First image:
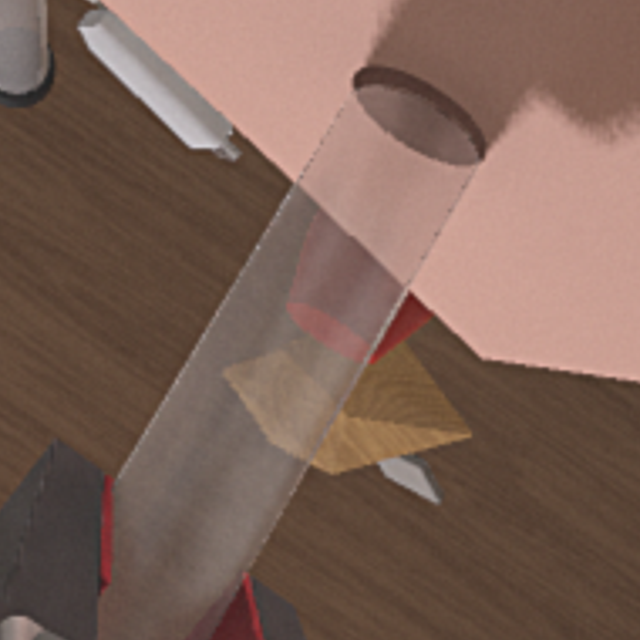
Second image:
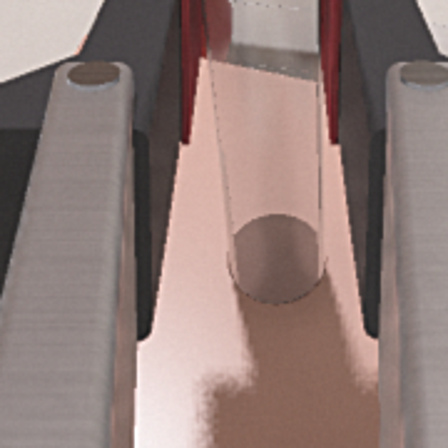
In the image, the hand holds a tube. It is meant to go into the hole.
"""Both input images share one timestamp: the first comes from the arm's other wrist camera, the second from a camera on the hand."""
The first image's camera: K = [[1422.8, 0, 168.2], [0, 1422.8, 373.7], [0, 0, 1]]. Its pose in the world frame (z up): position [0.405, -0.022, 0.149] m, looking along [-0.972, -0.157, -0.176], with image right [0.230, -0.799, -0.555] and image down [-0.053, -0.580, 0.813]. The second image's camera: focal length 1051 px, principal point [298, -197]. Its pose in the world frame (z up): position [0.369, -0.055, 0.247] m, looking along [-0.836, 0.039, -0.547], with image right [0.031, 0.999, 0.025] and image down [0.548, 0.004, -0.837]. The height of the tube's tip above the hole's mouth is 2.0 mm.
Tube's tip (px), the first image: [415, 127]
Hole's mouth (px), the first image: [418, 117]
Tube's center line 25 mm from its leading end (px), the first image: [302, 319]
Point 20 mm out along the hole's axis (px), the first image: [320, 263]
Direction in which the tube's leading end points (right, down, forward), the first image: [0.51, -0.84, 0.20]
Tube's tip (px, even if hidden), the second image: [277, 260]
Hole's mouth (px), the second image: [277, 257]
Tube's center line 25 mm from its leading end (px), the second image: [272, 169]
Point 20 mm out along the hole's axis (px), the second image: [278, 182]
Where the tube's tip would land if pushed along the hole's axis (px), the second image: [277, 268]
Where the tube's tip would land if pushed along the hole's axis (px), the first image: [425, 112]
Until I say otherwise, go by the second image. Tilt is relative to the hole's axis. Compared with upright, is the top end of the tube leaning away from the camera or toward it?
toward
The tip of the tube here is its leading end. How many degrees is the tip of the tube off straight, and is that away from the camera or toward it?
2°, away from the camera
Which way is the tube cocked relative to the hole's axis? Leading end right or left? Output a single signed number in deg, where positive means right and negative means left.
+3
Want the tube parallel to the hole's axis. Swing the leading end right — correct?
No
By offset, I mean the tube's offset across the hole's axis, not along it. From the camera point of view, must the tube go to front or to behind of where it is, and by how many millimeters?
To behind, 2.0 mm
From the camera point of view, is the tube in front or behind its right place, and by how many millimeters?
In front, 2.0 mm
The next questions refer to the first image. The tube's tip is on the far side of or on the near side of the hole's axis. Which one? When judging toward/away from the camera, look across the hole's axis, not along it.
Near side
